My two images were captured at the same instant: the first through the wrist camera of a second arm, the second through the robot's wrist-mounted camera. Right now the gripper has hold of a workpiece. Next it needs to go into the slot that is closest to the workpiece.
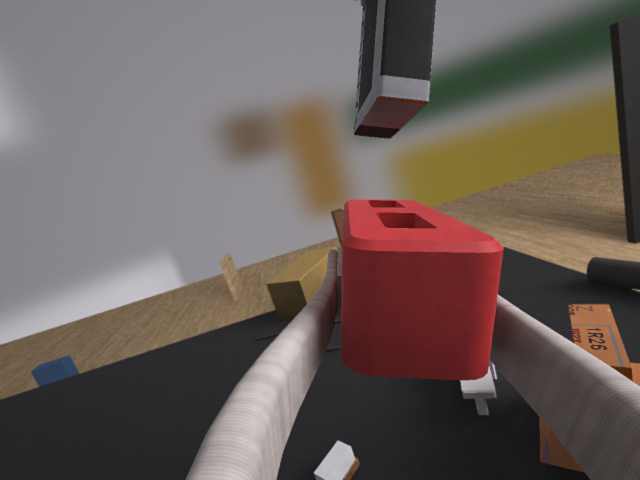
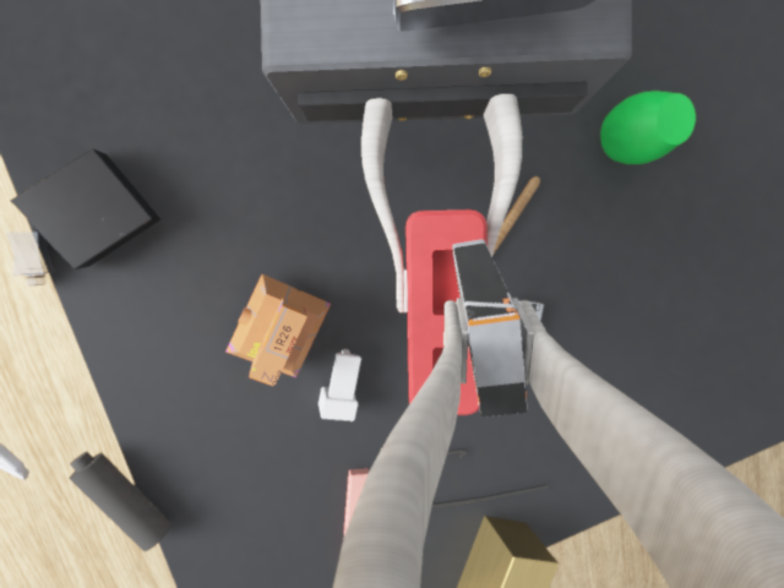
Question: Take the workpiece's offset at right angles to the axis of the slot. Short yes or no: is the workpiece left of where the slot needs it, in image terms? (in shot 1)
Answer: Yes

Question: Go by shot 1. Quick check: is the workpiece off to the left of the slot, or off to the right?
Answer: It's off to the left.

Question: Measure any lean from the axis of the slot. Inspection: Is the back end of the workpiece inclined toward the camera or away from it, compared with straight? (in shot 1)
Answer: The back end is inclined 12° away from the camera.

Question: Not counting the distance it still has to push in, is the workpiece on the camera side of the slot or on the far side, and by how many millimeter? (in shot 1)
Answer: On the camera side, 7.3 mm.

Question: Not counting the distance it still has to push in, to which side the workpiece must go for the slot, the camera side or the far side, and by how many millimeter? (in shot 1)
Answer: To the far side, 7.3 mm.
